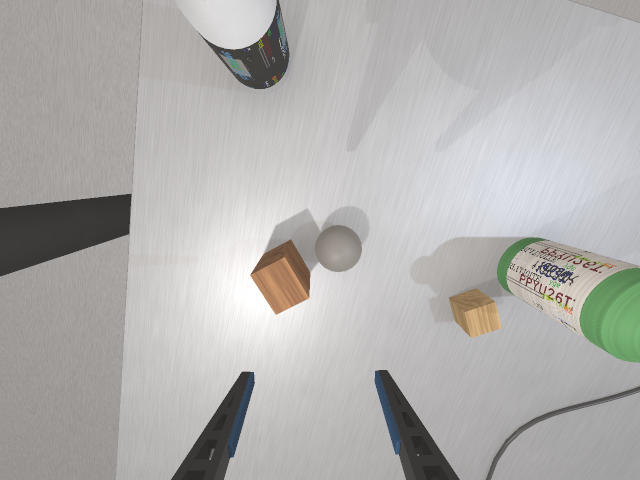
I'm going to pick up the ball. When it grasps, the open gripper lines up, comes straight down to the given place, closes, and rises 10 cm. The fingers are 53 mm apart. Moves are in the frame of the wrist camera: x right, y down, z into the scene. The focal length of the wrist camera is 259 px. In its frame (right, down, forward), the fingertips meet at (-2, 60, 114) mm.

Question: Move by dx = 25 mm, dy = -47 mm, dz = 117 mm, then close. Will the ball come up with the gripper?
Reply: No.

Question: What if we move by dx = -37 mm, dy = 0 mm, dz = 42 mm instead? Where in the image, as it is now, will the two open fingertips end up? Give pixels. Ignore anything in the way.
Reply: (210, 340) and (298, 339)

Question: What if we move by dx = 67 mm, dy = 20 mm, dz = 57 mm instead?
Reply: (377, 362) and (457, 361)

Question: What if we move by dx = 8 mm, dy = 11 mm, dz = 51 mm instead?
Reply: (287, 352) and (370, 351)

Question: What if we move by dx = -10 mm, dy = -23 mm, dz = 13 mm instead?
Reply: (242, 315) and (349, 314)

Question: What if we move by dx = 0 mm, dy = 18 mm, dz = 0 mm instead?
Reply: (254, 418) and (374, 416)

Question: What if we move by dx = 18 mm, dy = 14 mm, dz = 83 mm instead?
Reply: (305, 338) and (374, 337)

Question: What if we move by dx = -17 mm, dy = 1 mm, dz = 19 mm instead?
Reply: (229, 359) and (333, 358)

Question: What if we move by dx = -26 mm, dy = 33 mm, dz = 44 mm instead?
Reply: (230, 394) and (317, 392)
